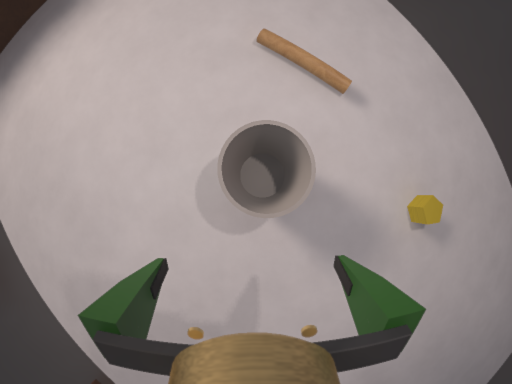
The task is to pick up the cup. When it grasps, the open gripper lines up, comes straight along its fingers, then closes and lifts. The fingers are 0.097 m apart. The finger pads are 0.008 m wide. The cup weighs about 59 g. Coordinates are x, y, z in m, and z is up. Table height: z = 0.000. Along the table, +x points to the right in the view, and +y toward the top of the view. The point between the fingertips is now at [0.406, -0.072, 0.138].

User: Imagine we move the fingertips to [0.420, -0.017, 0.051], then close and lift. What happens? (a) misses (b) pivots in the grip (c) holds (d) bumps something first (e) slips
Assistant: c

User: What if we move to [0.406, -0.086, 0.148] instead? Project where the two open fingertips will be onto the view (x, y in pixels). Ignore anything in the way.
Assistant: [164, 291] and [338, 288]

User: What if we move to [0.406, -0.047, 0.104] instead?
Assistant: [181, 215] and [319, 213]
